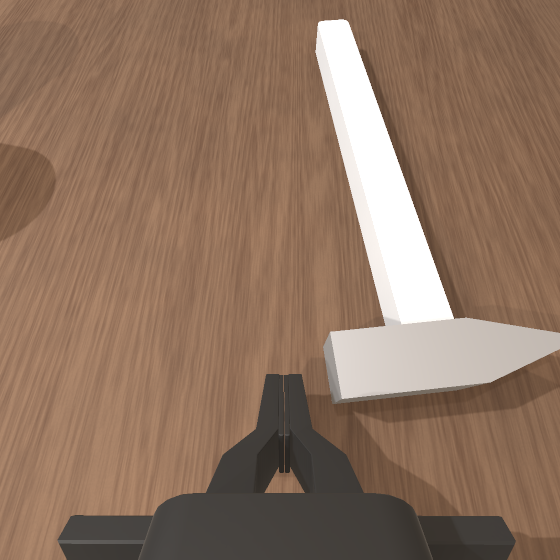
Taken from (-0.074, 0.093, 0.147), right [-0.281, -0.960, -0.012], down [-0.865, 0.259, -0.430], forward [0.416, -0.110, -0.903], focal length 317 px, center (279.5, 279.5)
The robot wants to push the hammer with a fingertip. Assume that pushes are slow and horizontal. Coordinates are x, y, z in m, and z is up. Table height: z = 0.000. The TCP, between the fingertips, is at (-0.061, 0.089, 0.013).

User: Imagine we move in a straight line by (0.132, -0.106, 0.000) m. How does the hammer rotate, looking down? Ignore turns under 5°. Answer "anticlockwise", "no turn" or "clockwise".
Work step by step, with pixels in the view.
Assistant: The push goes from (283, 391) to (387, 122).
In the view, it goes mostly up.
The center of mass is at (412, 319).
The push's line passes left of the center of mass.
Pushing up, left of the center of mass, turns it clockwise.
Answer: clockwise
